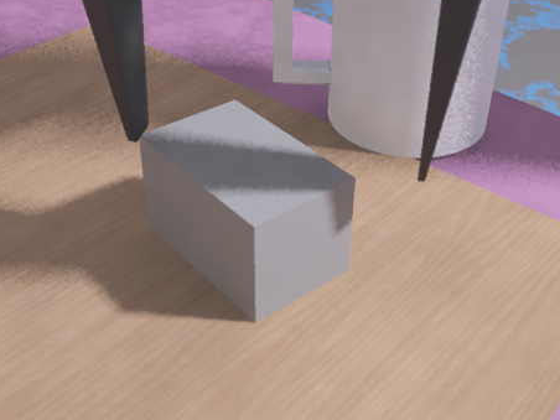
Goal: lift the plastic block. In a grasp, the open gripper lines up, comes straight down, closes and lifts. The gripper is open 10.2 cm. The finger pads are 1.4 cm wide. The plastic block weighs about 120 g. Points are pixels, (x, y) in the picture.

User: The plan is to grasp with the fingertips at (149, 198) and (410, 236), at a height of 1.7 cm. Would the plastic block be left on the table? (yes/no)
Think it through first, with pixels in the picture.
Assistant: Way in: a finger hits the plastic block at (147, 135).
Answer: yes
